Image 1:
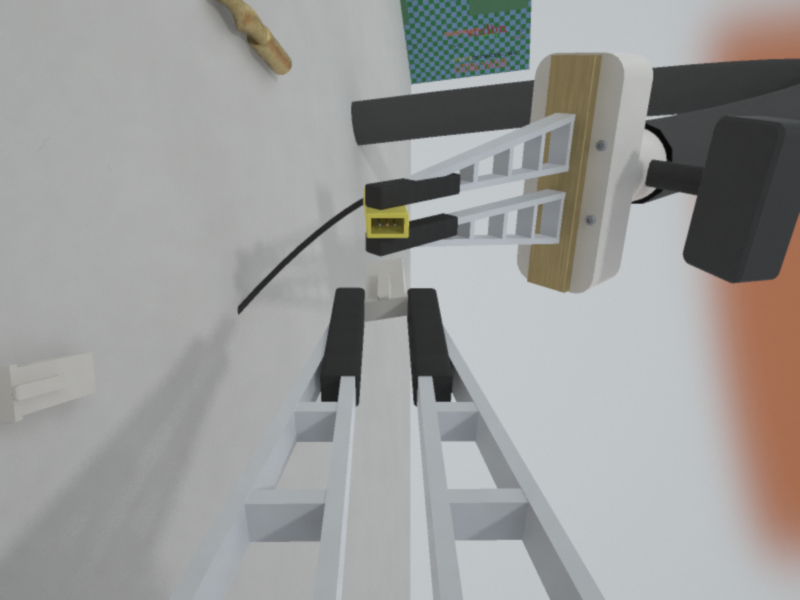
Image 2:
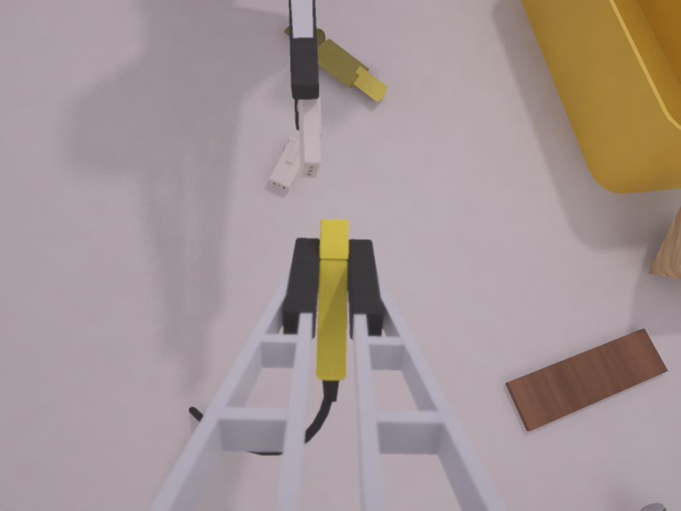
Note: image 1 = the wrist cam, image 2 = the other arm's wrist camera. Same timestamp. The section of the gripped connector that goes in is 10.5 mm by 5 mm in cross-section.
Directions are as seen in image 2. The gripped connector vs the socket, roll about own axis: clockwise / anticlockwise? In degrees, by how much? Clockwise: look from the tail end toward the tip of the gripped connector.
10 deg anticlockwise
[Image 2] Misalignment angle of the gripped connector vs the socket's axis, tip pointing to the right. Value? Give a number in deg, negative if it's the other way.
+4
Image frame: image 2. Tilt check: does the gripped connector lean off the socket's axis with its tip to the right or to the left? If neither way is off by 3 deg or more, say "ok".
right
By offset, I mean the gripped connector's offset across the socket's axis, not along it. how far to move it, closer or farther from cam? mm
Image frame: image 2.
closer, 1.8 mm
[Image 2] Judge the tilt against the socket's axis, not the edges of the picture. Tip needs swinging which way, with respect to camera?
Away from the camera.
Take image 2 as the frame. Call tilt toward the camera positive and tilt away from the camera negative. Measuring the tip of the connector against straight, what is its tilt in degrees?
+3°
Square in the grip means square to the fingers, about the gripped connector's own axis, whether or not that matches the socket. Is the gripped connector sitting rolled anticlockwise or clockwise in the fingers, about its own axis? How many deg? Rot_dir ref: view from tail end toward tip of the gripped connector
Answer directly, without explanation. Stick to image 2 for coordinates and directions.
10 deg anticlockwise
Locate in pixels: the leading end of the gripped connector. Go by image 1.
(385, 267)
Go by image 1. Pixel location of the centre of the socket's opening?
(387, 226)
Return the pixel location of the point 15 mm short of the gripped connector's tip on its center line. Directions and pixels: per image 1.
(386, 289)
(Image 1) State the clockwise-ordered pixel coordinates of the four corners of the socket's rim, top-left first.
(371, 218), (404, 218), (404, 233), (371, 233)
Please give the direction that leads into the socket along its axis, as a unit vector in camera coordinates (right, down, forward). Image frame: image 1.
[-0.08, -0.38, 0.92]
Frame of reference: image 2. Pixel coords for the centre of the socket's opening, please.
(334, 225)
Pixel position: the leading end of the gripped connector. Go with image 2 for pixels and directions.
(310, 170)
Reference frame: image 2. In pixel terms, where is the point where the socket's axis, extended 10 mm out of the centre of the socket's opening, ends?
(335, 194)
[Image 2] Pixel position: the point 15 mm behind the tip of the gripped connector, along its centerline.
(308, 128)
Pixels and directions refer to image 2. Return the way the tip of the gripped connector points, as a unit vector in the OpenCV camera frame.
[0.05, 0.96, -0.27]
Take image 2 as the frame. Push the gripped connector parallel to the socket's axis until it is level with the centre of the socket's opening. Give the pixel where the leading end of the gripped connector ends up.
(308, 226)
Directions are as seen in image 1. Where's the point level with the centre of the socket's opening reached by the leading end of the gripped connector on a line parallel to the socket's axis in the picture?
(382, 249)
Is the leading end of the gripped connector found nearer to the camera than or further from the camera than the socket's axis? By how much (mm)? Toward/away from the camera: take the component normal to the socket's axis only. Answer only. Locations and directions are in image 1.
7.5 mm further
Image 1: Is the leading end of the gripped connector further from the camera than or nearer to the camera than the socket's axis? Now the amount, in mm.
7.5 mm further
